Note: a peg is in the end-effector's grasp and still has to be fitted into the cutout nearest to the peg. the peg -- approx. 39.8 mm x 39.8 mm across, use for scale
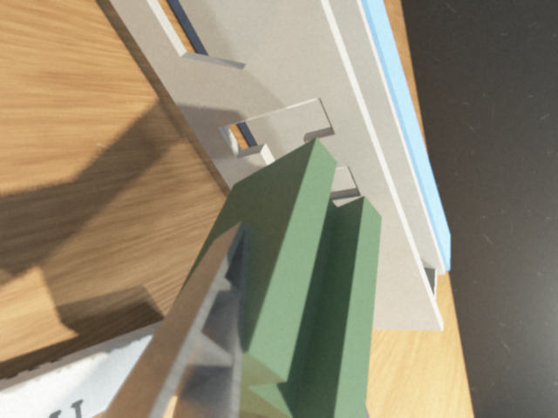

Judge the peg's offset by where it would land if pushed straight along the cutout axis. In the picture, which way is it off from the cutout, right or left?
right
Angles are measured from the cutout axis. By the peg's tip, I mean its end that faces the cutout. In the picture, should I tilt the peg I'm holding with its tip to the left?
No
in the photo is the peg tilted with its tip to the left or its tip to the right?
left
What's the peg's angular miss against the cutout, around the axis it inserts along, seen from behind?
14 degrees counterclockwise
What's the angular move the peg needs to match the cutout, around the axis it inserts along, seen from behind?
14 degrees clockwise
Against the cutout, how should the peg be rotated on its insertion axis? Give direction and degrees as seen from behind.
Clockwise 14°
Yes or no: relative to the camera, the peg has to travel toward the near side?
Yes
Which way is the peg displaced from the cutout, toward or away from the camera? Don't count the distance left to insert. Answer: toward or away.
away
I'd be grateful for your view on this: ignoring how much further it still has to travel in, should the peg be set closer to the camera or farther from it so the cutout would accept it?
closer
